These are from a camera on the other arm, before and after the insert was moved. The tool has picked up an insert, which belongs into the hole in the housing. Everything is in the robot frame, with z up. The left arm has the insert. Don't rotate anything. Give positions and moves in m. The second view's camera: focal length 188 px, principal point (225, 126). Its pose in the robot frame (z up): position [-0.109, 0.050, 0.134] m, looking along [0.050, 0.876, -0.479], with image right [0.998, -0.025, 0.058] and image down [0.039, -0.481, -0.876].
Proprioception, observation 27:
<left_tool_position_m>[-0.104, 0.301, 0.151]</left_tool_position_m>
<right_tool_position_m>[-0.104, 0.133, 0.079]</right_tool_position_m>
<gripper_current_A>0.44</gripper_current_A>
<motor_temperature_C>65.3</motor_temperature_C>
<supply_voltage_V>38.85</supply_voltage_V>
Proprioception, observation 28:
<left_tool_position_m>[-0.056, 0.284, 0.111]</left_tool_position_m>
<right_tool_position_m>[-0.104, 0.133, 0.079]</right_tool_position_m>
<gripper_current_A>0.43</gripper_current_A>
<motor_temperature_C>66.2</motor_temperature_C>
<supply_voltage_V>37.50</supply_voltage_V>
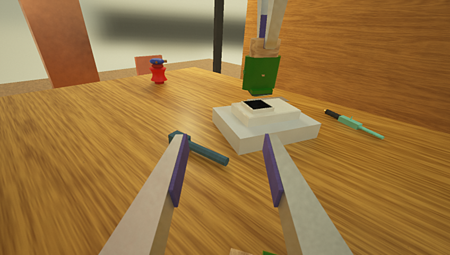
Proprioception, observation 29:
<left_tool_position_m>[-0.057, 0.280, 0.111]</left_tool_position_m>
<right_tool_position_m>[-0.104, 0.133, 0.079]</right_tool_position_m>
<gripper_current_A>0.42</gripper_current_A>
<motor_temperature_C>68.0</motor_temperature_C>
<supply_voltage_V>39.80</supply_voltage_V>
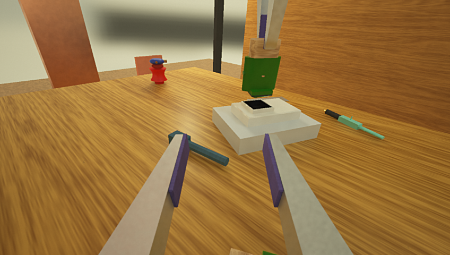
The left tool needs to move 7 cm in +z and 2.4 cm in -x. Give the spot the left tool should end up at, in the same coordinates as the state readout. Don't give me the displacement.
[-0.081, 0.280, 0.181]
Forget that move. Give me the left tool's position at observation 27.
[-0.104, 0.301, 0.151]
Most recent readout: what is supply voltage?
39.80 V
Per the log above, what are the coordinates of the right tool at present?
[-0.104, 0.133, 0.079]
